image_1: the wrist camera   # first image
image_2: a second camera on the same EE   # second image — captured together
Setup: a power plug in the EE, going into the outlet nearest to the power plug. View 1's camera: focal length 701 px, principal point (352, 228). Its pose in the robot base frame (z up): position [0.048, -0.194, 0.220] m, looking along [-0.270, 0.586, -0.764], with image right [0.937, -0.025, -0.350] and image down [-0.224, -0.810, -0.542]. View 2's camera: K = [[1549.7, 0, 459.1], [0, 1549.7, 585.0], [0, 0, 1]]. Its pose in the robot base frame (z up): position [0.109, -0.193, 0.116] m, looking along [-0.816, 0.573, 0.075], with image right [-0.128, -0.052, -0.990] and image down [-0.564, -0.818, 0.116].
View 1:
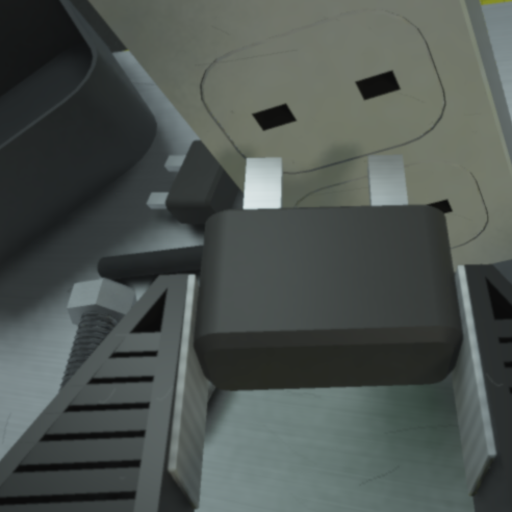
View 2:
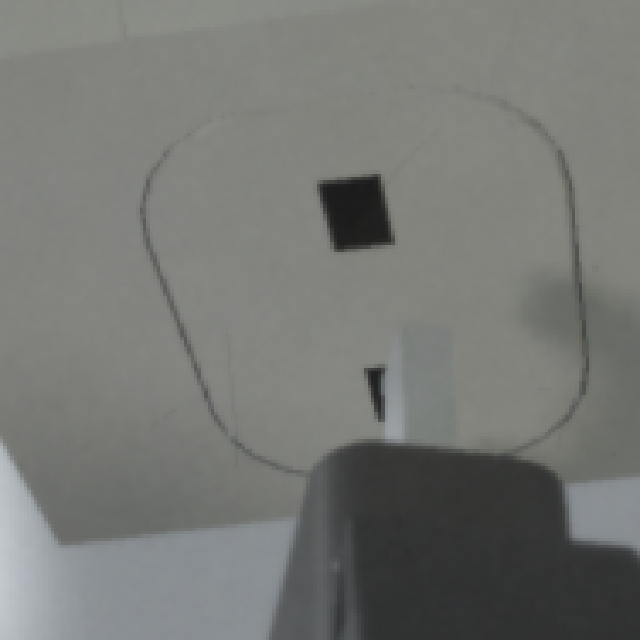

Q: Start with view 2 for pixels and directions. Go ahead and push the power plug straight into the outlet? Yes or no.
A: No. Turn the power plug 21 deg counterclockwise, as seen from its rear end. Then push it straight in.

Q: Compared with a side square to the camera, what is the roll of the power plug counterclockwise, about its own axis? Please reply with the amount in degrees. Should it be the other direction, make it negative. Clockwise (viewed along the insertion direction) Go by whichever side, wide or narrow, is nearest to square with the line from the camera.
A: -13
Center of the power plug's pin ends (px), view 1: (325, 161)
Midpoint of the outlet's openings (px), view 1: (325, 101)
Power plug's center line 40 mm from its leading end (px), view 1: (329, 360)
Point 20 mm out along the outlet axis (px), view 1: (327, 179)
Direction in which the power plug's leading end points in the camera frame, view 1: [-0.04, -0.81, 0.59]
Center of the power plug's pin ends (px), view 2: (388, 440)
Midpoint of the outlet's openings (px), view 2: (379, 309)
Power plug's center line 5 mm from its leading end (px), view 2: (389, 486)
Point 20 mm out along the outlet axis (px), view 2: (383, 481)
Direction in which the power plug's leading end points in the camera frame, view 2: [-0.05, -0.81, 0.59]
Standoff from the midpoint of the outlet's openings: 15 mm
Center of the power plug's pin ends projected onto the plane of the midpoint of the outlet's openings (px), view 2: (384, 312)
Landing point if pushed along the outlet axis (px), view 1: (323, 103)
